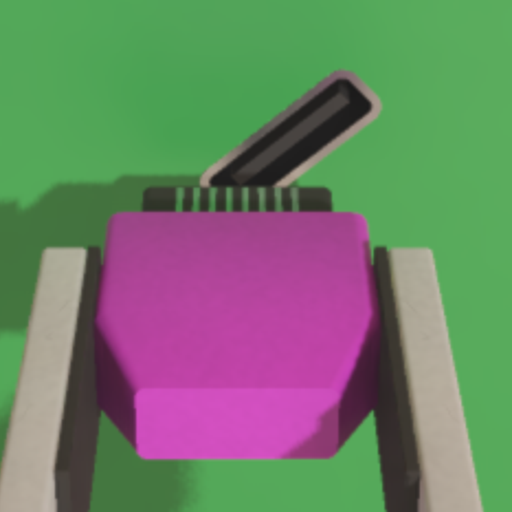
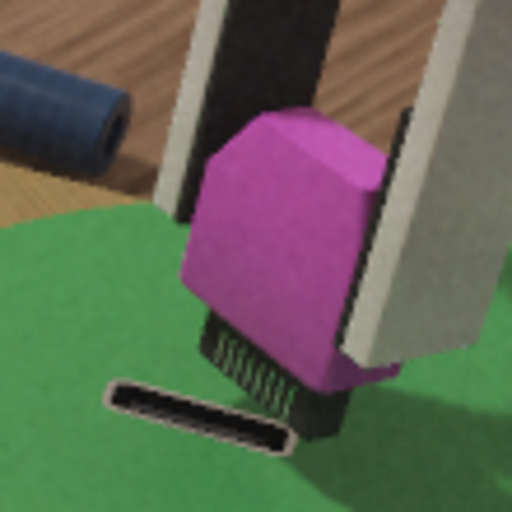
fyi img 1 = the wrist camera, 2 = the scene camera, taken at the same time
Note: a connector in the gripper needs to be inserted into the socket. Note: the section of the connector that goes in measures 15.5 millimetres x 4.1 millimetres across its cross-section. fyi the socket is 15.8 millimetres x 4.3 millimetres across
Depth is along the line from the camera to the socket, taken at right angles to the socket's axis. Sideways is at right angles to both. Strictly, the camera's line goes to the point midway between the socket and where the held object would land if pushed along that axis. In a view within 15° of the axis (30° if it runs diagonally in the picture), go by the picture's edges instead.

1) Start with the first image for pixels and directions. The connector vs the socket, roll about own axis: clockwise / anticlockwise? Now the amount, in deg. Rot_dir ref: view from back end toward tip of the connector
clockwise, 42°
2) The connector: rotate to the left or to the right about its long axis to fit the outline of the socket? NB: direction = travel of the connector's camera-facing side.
left
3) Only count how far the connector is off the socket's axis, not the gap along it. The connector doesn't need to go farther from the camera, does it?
No, it doesn't.
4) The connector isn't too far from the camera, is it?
Yes, it is.
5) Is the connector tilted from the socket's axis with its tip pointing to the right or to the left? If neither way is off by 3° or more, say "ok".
ok
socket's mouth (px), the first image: (289, 144)
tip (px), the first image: (237, 205)
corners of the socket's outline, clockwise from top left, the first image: (204, 181), (343, 73), (376, 107), (238, 213)
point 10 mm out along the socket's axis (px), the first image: (292, 212)
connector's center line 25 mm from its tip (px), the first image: (237, 419)
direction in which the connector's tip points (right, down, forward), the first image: [0.00, -0.37, 0.93]
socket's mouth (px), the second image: (198, 417)
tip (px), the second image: (266, 392)
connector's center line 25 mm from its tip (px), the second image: (335, 151)
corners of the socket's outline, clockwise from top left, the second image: (117, 381), (290, 429), (282, 454), (107, 404)
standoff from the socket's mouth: 5.2 mm
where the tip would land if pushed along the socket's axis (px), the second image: (252, 438)
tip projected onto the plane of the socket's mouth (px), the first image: (237, 171)
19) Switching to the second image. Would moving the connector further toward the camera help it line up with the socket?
No
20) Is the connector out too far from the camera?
No
